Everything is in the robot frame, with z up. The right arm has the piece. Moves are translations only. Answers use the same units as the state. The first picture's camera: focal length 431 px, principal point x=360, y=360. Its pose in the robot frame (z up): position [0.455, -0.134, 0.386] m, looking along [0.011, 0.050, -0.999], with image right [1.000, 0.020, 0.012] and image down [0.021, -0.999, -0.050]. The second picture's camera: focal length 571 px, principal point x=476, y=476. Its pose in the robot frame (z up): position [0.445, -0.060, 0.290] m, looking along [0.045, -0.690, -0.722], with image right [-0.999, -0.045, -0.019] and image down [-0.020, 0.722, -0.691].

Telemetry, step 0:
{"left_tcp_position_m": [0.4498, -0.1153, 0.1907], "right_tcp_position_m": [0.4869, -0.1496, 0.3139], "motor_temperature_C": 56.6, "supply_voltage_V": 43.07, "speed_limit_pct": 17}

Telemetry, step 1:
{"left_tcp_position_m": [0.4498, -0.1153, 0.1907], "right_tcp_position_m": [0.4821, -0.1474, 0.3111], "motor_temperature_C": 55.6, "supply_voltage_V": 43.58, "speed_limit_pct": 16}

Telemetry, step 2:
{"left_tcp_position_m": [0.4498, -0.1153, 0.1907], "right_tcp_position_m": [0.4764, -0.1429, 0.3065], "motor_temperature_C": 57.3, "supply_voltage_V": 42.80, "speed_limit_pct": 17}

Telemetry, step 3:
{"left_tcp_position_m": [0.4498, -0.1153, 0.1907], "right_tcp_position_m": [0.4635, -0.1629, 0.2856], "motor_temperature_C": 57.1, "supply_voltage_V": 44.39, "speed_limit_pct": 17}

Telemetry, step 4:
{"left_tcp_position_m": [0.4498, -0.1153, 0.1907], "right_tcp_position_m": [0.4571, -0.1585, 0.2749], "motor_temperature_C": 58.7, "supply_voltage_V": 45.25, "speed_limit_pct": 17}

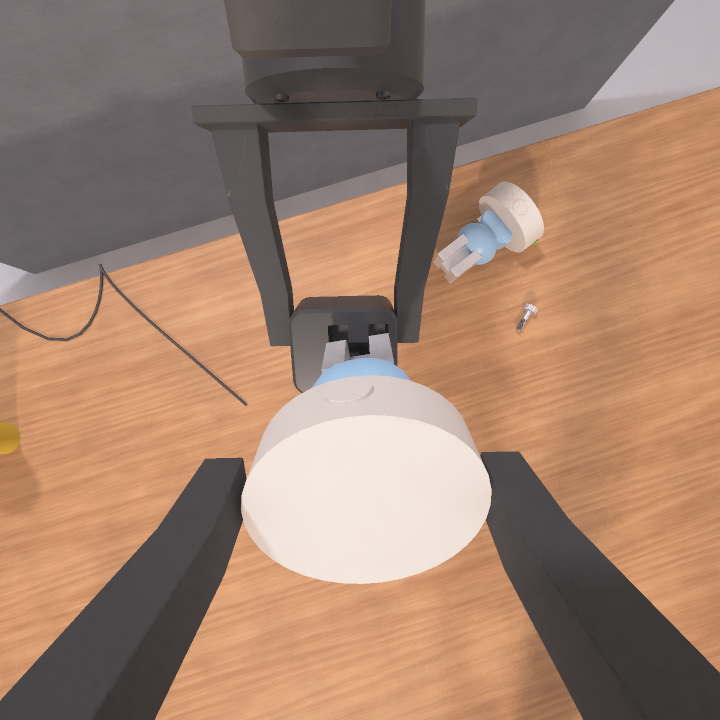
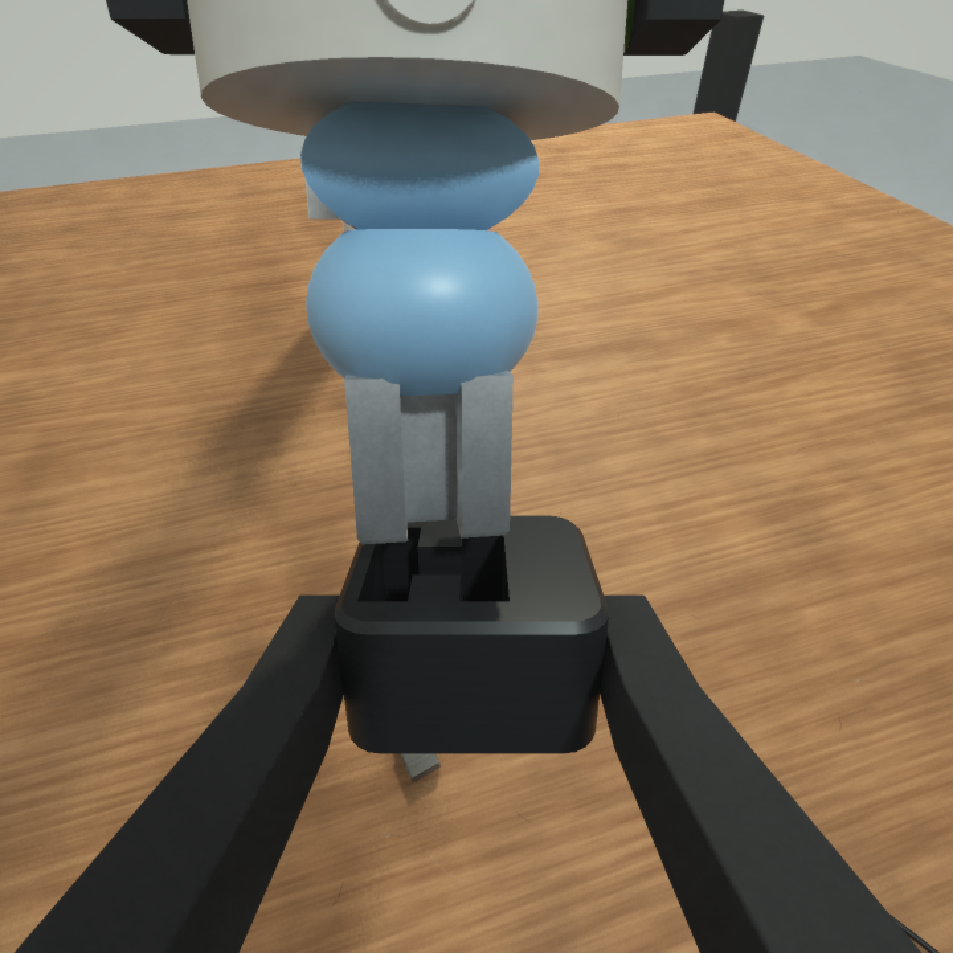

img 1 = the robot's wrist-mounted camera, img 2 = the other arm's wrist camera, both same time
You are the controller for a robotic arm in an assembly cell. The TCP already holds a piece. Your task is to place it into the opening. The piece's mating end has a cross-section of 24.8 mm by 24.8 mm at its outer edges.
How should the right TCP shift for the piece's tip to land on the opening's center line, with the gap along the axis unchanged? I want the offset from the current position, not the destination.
[-0.0015, 0.0017, 0.0007]
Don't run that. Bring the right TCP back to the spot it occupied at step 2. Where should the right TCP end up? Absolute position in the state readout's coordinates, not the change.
[0.4764, -0.1429, 0.3065]
